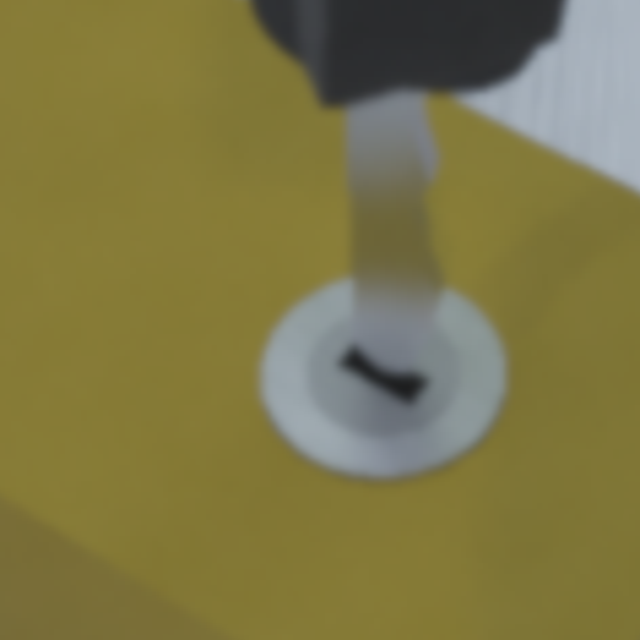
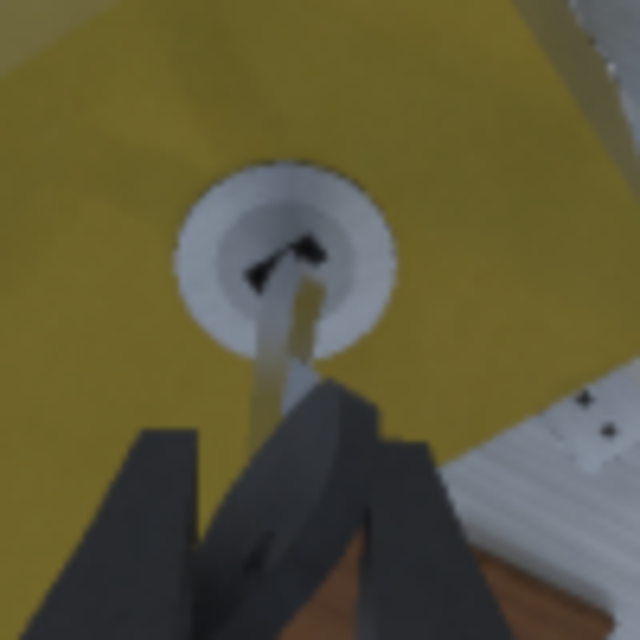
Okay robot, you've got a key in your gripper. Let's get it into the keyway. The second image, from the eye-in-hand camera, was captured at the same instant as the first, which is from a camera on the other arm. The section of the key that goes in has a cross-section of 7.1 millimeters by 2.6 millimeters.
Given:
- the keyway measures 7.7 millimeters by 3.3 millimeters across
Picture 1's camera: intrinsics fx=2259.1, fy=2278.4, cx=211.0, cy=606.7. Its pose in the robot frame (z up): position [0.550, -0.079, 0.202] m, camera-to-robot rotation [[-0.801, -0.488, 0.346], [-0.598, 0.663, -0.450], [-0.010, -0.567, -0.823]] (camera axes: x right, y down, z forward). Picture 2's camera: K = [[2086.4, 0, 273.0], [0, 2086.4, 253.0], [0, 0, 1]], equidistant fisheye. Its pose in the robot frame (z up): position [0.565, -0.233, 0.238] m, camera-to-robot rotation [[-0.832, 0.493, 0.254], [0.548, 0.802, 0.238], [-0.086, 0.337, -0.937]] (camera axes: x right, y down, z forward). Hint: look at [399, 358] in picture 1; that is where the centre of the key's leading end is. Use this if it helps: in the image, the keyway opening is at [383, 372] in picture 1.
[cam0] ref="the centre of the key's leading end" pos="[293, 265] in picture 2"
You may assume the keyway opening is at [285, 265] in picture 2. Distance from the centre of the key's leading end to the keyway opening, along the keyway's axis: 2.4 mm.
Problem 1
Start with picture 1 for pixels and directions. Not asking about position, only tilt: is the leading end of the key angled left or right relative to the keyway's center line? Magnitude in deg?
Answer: 0°
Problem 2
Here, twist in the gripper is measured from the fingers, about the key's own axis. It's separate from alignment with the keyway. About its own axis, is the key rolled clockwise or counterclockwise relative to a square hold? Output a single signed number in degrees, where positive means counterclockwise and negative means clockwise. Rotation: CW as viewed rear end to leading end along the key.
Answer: -32
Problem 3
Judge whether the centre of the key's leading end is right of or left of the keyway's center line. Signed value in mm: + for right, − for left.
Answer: +1
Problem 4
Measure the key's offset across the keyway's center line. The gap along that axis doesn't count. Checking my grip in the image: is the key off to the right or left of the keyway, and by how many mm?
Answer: Right, 1 mm
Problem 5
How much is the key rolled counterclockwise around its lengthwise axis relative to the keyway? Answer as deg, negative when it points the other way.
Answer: +22
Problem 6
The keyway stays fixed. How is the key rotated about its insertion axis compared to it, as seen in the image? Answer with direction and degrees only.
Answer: counterclockwise 22 degrees
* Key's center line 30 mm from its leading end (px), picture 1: [398, 107]
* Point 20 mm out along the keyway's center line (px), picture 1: [381, 217]
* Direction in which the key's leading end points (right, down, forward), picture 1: [0.07, 0.49, 0.87]
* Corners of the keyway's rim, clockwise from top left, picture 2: [241, 272], [311, 231], [330, 258], [260, 299]
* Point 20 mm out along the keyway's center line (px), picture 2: [280, 367]
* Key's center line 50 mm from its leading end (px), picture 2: [278, 569]
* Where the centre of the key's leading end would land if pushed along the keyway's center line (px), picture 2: [293, 254]
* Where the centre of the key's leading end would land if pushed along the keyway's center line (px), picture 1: [399, 375]
